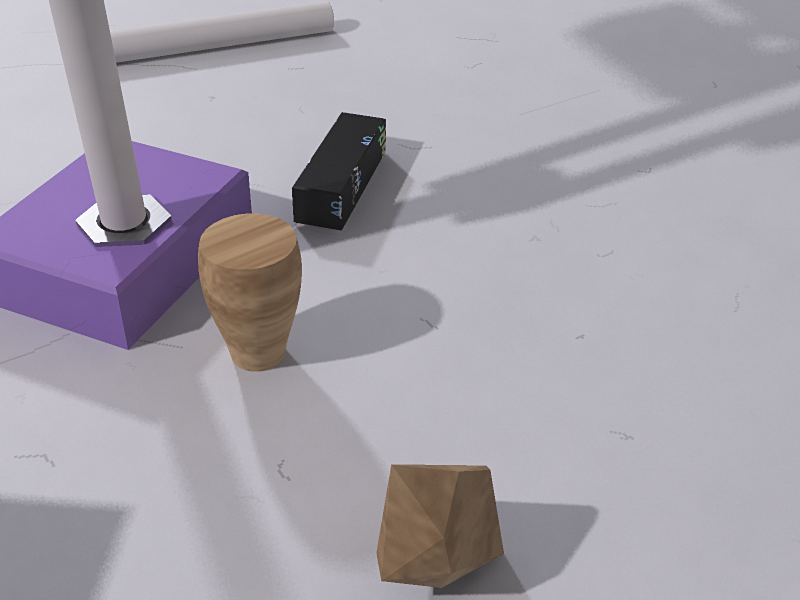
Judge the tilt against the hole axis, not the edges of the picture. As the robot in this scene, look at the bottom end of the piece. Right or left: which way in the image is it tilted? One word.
right

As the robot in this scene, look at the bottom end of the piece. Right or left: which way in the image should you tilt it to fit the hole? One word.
left

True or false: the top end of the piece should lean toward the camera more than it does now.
False

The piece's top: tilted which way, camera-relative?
Toward the camera.

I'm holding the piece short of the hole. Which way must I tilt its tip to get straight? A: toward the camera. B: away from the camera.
A

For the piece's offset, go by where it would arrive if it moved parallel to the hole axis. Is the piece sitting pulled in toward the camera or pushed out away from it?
Pulled in toward the camera, 2 mm.

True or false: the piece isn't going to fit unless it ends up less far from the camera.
False
